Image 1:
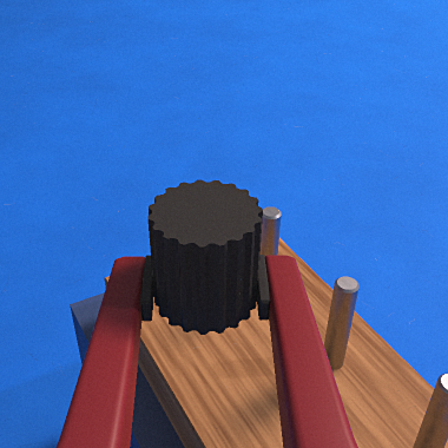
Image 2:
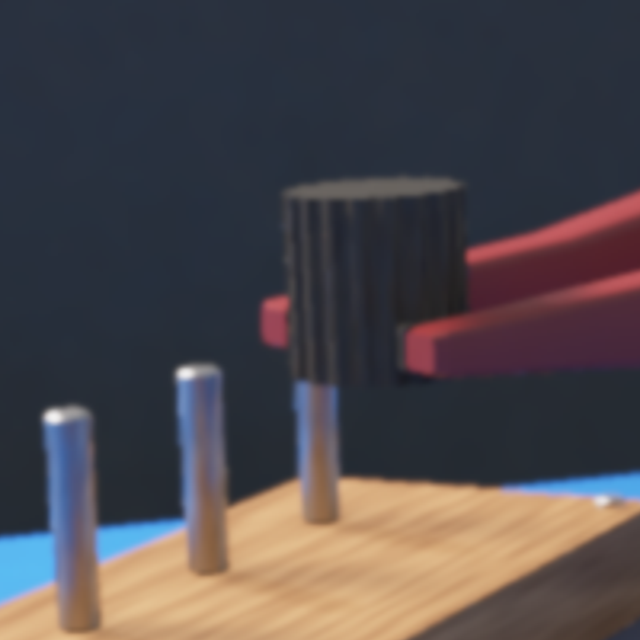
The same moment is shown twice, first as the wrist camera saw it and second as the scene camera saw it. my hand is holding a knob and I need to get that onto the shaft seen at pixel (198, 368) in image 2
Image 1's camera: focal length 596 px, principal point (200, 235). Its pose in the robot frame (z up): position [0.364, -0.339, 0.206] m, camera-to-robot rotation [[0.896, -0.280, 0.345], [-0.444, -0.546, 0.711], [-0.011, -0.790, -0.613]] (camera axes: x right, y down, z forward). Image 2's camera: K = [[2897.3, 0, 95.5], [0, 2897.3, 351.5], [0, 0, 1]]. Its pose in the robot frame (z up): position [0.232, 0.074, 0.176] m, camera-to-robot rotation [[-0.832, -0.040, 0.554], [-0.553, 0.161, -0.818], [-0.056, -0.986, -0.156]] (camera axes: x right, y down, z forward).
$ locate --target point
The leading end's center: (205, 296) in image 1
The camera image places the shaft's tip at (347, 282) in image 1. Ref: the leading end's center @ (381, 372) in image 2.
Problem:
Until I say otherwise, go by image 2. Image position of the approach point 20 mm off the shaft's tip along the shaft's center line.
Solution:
(191, 224)
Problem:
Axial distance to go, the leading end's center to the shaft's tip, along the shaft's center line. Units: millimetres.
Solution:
2.5 mm
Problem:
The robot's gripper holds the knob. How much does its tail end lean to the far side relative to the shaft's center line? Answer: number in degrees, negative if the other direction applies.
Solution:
0
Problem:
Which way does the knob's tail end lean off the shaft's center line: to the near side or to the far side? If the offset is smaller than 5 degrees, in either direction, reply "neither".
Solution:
neither
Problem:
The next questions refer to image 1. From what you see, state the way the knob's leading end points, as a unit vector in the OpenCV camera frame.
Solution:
[0.01, 0.79, 0.61]
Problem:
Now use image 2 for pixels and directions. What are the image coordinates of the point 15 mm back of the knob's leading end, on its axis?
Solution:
(376, 256)
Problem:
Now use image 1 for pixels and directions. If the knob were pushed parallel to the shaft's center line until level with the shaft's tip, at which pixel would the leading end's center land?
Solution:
(205, 304)
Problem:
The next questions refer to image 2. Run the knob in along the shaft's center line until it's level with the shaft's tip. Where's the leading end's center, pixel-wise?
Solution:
(381, 391)
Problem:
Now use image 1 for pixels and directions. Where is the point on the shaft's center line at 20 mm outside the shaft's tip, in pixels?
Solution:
(360, 214)
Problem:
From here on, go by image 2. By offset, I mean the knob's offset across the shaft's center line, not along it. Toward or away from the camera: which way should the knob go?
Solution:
Away from the camera
